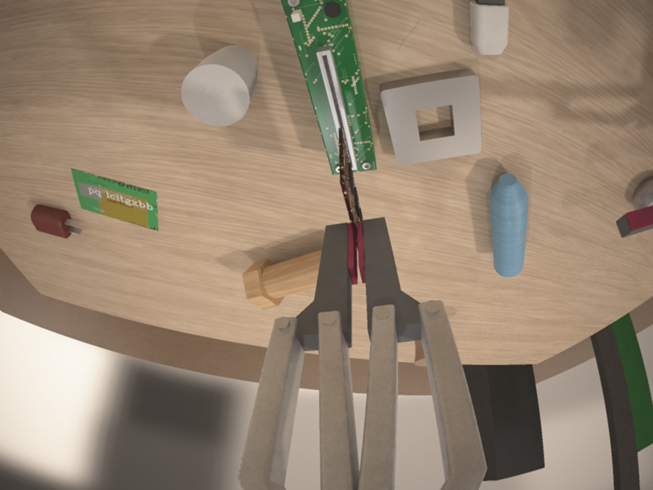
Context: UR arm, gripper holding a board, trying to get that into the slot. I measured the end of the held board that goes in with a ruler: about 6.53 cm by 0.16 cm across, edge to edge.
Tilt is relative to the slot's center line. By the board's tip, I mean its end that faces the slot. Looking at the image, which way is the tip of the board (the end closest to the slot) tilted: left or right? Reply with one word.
left
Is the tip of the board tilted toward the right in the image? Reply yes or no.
no
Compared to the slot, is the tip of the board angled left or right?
Left.
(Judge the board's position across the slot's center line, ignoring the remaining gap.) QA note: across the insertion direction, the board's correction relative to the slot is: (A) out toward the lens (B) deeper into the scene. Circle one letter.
A
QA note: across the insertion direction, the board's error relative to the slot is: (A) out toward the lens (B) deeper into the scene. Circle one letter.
B
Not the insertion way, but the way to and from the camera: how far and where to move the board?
25 mm closer to the camera
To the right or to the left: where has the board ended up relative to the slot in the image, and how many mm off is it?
To the right, 7 mm
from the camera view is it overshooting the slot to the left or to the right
to the right
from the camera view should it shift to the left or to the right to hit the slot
to the left
